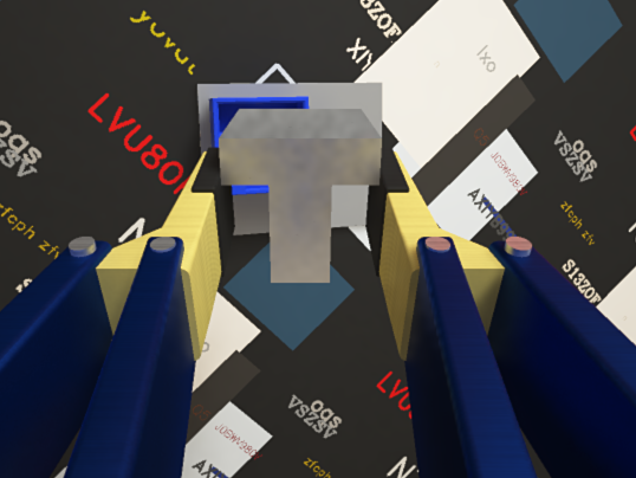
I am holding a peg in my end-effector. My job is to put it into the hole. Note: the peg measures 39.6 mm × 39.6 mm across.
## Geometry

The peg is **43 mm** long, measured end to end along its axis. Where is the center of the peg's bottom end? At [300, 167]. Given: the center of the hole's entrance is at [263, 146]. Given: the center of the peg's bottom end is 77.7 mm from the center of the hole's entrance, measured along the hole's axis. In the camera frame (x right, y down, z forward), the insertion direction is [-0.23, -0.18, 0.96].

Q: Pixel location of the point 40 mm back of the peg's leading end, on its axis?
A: [300, 210]

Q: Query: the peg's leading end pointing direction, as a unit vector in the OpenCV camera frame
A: [0.00, -0.35, 0.94]

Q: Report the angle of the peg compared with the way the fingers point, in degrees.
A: 9°

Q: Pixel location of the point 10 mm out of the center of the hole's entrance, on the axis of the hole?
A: [266, 147]

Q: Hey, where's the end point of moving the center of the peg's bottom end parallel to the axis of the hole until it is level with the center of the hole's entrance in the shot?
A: [263, 148]

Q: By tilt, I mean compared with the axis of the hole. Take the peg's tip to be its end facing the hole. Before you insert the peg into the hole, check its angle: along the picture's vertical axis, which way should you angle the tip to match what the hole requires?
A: Down

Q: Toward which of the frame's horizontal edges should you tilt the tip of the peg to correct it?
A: Toward the bottom edge

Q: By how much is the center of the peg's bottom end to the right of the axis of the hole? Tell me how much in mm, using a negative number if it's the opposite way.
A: 0

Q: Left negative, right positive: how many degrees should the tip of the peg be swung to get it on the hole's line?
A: -13°

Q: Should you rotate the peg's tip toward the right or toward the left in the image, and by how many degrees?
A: Toward the left, 13°

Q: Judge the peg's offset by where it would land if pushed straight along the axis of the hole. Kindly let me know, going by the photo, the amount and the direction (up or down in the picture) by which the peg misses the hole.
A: Down, 1 mm

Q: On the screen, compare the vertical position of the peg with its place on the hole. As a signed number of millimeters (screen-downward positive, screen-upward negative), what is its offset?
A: +1 mm

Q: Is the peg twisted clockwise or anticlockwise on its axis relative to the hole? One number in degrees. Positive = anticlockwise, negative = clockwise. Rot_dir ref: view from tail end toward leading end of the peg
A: 0
